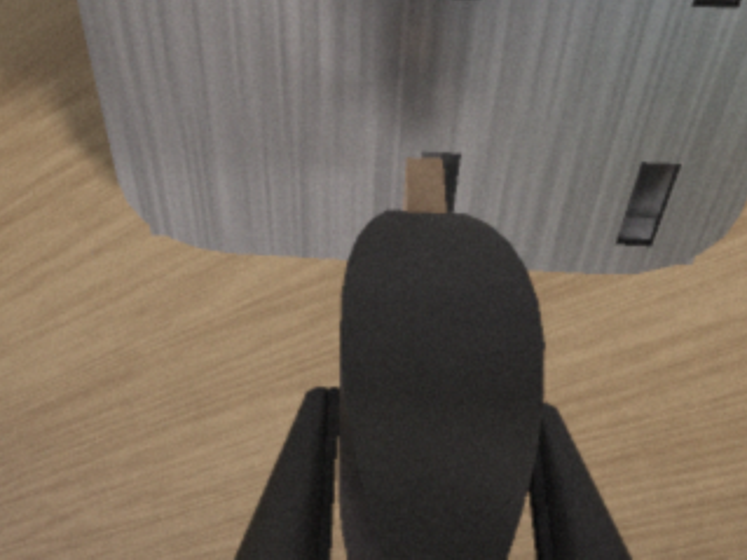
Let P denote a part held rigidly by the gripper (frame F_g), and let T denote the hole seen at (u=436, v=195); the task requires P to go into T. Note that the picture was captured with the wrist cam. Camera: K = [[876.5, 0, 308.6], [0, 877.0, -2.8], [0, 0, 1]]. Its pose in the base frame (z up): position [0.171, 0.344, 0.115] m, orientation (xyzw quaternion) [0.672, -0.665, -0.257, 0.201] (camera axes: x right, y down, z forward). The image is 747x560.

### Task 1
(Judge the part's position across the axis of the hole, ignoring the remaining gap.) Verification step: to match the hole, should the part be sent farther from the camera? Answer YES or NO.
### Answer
YES
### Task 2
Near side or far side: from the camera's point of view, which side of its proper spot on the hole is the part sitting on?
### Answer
Near side
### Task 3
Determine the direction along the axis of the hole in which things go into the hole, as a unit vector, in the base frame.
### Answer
[0.00, 0.00, -1.00]
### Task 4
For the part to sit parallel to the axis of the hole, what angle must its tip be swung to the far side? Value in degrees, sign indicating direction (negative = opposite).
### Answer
1
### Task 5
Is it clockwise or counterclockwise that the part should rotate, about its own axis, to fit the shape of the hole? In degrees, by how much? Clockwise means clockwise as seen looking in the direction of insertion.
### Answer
0°
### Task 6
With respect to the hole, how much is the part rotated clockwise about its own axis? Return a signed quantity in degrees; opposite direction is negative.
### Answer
0
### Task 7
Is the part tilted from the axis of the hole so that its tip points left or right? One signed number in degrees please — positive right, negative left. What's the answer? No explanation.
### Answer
-1
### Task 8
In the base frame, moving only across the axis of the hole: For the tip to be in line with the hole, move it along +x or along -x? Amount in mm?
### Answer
12.2 mm -x
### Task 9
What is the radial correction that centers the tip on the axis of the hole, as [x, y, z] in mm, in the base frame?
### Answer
[-12.2, -4.0, 0.0]
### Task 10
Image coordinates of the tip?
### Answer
(419, 200)
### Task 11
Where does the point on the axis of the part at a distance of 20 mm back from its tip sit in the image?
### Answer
(424, 313)
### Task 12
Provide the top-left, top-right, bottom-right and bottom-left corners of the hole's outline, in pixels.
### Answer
(422, 151), (461, 153), (450, 235), (414, 233)
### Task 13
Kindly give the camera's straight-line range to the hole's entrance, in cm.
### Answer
16.2 cm
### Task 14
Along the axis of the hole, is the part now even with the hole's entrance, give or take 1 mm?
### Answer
no
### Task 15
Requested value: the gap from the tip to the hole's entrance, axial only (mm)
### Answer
11.3
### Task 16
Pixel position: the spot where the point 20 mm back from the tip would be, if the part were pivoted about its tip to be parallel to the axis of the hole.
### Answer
(422, 312)
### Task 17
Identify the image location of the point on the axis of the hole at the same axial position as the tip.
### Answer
(439, 248)
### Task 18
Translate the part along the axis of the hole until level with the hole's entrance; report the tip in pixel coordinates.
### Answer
(418, 147)
